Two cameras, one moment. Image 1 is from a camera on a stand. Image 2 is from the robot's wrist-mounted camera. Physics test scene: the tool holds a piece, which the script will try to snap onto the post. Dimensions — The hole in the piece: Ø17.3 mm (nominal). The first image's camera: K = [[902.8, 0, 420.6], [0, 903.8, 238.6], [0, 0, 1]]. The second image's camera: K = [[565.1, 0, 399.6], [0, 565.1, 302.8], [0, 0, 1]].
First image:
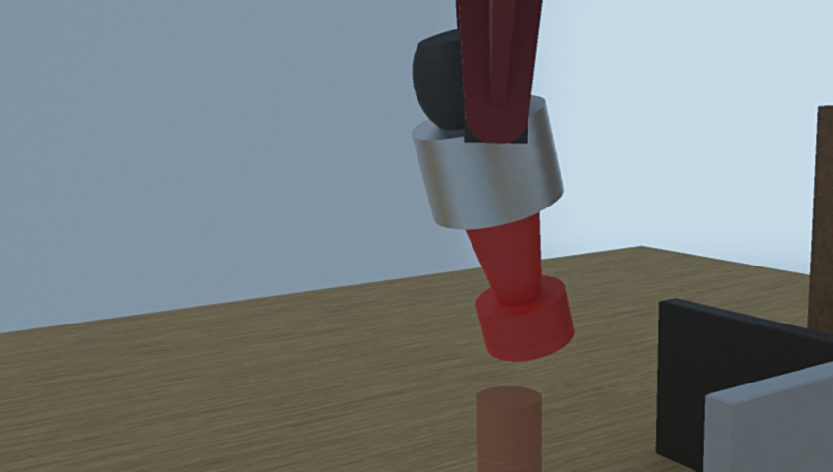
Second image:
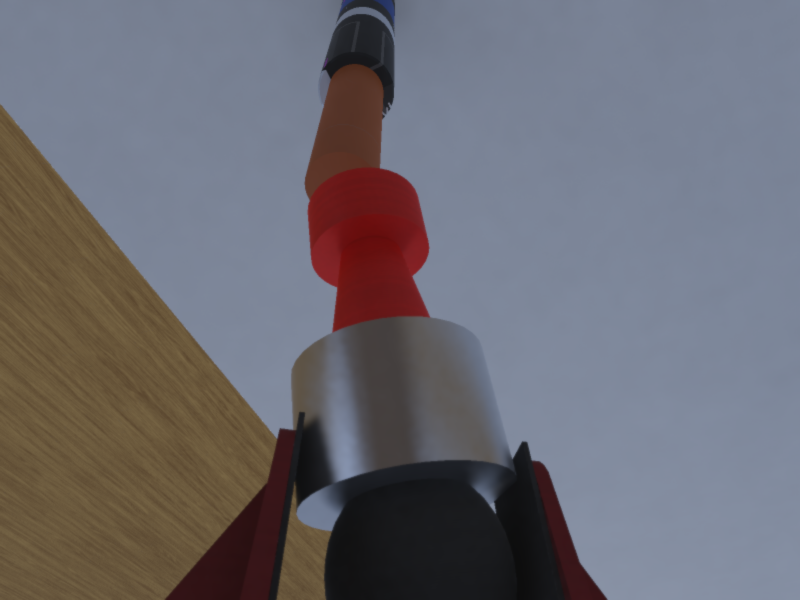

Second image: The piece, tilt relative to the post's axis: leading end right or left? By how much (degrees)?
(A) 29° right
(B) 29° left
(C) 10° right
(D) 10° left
D
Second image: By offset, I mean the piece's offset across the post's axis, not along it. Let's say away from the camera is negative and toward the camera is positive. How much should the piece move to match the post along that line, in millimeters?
-5 mm
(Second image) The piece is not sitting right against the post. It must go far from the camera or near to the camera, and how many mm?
Far from the camera, by 5 mm.
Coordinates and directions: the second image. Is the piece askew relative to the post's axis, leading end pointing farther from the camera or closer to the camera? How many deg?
14° closer
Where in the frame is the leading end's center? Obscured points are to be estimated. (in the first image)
[530, 339]
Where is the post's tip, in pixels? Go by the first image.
[509, 396]
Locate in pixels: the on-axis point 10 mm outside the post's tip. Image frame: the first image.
[509, 358]
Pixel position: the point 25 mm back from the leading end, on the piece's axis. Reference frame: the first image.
[508, 245]
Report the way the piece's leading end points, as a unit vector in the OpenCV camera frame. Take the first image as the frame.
[0.25, 0.91, 0.33]
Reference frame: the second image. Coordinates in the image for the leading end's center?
[363, 209]
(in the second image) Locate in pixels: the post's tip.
[341, 186]
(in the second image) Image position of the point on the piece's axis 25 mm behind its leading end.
[379, 314]
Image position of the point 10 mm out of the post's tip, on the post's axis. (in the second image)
[338, 210]
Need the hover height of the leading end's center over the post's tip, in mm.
16
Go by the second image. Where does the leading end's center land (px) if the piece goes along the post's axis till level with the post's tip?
[366, 171]
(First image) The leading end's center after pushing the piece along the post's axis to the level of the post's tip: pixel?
[530, 402]
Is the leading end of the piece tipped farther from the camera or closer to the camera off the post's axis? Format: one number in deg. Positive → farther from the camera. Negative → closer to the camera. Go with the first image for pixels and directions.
12
